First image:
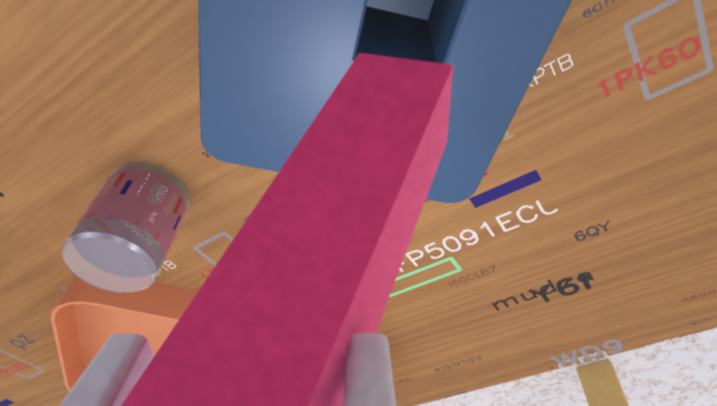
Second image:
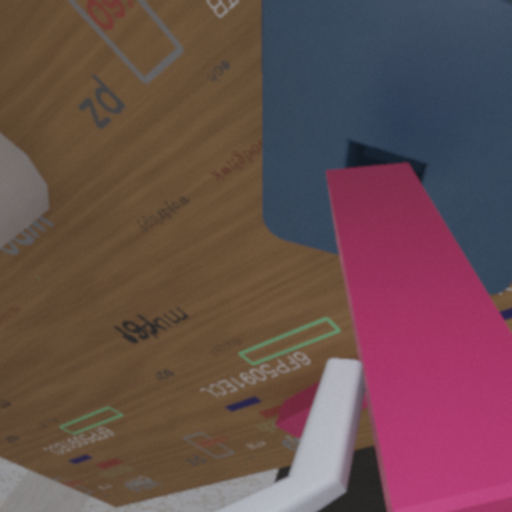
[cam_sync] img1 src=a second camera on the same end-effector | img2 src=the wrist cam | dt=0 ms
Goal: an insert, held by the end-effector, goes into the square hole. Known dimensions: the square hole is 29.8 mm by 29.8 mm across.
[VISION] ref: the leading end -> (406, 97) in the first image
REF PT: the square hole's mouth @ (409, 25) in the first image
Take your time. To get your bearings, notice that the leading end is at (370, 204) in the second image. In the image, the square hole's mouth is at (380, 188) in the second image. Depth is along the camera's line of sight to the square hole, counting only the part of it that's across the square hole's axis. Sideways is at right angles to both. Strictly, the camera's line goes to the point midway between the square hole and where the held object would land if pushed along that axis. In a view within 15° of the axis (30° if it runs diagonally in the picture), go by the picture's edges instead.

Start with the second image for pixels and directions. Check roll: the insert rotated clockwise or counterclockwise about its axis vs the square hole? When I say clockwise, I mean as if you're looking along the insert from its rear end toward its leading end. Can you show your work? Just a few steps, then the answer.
Across its leading end, its midline runs from (335, 208) to (405, 200)
Matched to the square hole, that would run from (335, 199) to (404, 209)
So it's rolled about 15° counterclockwise
Final answer: counterclockwise
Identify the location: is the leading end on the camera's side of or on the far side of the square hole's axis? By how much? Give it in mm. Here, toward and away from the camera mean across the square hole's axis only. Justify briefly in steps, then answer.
The second image: leading end at (370, 204), square hole at (380, 188)
The first image: leading end at (406, 97), square hole at (409, 25)
Let g be the gap along the axis, d the offset away from the second image's camera, and s the offset to the right in the second image
s ≈ -1.4 mm
In the second image it looks 5.9 mm out along the axis: 0.5 g + 0.86 d + 0.01 s = 5.9
In the first image it looks 19.2 mm out along the axis: 0.37 g - 0.81 d - 0.46 s = 19.2
Solving: g = 28.7 mm, d = -9.8 mm
Final answer: camera's side, 9.8 mm
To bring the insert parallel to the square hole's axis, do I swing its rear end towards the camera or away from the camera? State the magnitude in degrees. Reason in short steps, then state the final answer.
Leading end at (370, 204)
50 mm back along its center line: (399, 284)
If it were straight, that would be at (336, 303)
The difference has a component of 30.8 px towards the camera
At about 2.85 px/mm, that's 30.8 / 2.85 = 10.8 mm
Its rear end leans asin(10.8 / 50) = 12° that way, so its leading end points away from the camera
Final answer: away, 12°
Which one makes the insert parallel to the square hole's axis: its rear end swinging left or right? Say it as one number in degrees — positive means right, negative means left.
-15
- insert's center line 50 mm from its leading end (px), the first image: (342, 223)
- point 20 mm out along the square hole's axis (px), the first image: (413, 51)
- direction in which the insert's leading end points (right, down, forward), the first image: [0.35, -0.71, 0.61]
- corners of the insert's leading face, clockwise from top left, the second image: (329, 172), (404, 165), (407, 232), (340, 240)
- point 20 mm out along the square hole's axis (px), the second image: (371, 215)
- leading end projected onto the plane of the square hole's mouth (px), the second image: (384, 165)
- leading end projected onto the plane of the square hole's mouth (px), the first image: (402, 54)
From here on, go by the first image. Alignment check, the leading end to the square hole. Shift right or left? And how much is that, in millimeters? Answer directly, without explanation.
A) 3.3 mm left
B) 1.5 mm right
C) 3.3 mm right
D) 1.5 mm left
C
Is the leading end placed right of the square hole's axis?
no
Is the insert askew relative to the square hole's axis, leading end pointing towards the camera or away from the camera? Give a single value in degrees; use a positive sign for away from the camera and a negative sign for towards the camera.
-4
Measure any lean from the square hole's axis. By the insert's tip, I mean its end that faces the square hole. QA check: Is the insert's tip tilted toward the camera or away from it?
The tip is tilted 4° toward the camera.
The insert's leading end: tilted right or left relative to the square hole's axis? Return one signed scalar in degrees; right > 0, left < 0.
+20
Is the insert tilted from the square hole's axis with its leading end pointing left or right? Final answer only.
right
